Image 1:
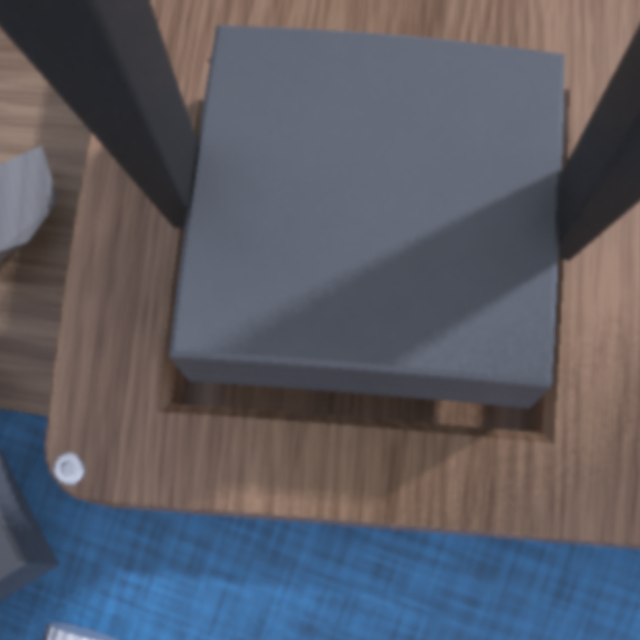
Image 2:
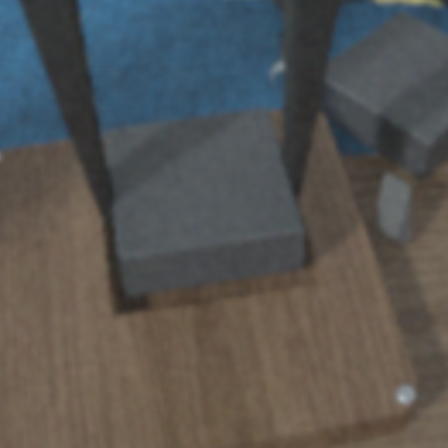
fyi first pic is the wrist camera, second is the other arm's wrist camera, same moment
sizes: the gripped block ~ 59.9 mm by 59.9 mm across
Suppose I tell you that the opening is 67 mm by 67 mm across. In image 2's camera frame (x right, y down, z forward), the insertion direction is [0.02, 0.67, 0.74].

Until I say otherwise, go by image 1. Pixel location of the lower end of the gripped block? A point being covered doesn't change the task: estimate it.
(373,233)
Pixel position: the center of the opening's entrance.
(372,235)
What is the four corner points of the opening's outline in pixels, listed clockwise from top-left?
(214,67), (559,96), (544,431), (169,401)
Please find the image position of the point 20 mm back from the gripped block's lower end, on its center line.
(375,192)
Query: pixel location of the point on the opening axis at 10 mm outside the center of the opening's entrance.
(373,216)
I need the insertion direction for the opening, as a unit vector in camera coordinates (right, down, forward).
[-0.05, 0.02, 1.00]
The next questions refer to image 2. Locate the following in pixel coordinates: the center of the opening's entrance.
(202,221)
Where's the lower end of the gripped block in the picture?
(201,218)
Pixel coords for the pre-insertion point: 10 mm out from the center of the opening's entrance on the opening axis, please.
(200,202)
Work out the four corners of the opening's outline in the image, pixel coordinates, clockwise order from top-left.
(101,168), (275,143), (315,279), (118,310)
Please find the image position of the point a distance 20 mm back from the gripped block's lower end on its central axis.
(198,179)
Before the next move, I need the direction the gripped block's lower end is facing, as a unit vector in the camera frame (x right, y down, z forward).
[0.02, 0.67, 0.74]
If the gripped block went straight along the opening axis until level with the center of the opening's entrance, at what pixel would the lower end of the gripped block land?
(202,220)
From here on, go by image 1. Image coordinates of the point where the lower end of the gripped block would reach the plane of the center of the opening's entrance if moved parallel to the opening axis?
(372,236)
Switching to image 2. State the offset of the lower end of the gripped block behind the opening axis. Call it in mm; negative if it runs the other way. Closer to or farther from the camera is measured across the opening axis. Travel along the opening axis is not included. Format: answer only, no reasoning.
0
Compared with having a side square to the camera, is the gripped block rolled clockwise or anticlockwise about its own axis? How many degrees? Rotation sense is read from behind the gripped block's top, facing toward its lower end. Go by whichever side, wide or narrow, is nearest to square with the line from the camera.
anticlockwise, 5°
